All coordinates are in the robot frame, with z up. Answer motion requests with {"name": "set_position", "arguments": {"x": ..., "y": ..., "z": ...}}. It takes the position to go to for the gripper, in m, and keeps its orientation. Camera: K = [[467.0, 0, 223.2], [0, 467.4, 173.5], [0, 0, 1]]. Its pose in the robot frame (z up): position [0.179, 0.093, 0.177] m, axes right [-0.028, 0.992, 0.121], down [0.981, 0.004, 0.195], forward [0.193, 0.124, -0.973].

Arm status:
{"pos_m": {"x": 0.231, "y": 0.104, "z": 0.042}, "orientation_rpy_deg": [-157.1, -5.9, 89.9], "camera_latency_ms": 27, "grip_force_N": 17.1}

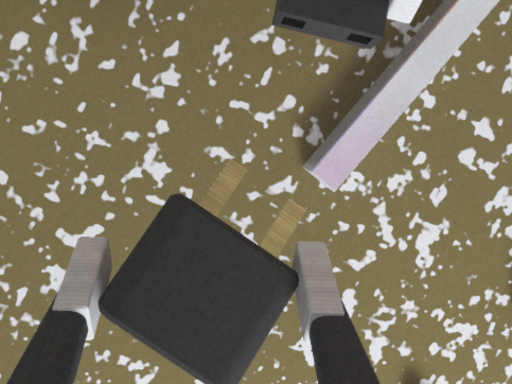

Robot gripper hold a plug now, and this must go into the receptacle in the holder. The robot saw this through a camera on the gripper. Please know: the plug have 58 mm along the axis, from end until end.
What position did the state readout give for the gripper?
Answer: {"x": 0.231, "y": 0.104, "z": 0.042}
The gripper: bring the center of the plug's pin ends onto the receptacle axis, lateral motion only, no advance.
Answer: {"name": "set_position", "arguments": {"x": 0.231, "y": 0.112, "z": 0.047}}
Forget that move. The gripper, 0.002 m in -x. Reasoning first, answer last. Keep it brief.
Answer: Now at {"x": 0.231, "y": 0.104, "z": 0.042}
Move by {"x": -0.002, "y": 0.000, "z": 0.000}
x: 0.231 - 0.002 = 0.229
y: 0.104 + 0.000 = 0.104
z: 0.042 + 0.000 = 0.042
Answer: {"name": "set_position", "arguments": {"x": 0.229, "y": 0.104, "z": 0.042}}
